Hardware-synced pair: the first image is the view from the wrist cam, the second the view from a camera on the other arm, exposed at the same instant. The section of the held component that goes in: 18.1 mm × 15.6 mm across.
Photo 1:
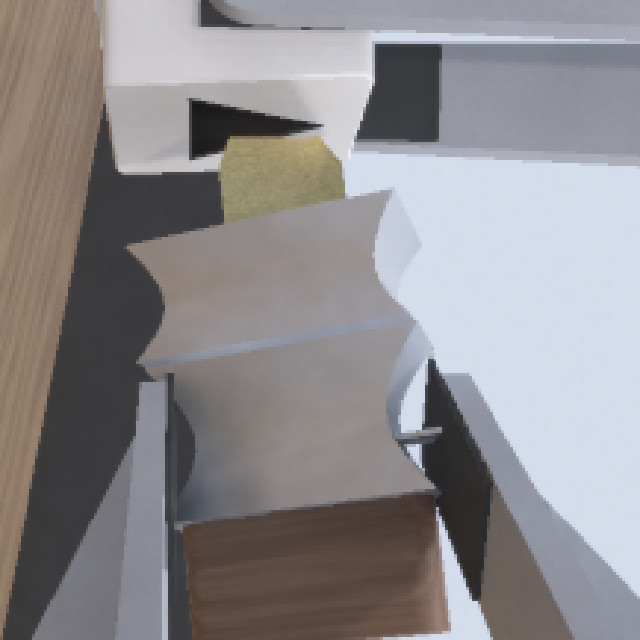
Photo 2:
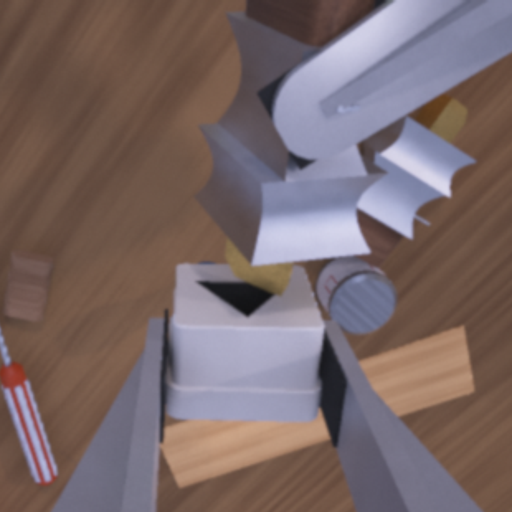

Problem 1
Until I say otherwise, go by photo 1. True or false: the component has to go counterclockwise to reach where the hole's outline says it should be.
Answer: False.
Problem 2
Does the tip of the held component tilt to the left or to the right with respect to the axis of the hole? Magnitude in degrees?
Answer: Left, 4°
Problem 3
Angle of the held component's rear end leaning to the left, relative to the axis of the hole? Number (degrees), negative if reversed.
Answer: -4
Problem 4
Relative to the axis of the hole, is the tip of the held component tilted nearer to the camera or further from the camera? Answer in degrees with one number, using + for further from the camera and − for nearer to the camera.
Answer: 1
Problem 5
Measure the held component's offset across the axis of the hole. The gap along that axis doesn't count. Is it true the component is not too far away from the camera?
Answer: Yes
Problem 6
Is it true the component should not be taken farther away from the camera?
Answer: No
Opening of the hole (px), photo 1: (234, 129)
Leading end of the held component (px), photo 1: (267, 149)
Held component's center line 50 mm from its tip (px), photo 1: (304, 490)
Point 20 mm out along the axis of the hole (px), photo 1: (237, 261)
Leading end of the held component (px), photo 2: (267, 281)
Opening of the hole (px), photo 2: (243, 292)
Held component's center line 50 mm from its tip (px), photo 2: (299, 46)
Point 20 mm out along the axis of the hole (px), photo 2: (249, 211)
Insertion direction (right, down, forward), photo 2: [0.01, 0.84, 0.54]
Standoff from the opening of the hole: 5 mm
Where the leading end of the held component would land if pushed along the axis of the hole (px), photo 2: (265, 301)
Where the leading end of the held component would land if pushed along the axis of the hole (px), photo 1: (267, 114)
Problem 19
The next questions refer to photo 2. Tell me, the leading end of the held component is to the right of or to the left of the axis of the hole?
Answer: Right
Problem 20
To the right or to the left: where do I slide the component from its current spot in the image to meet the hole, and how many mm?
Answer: To the left, 5 mm
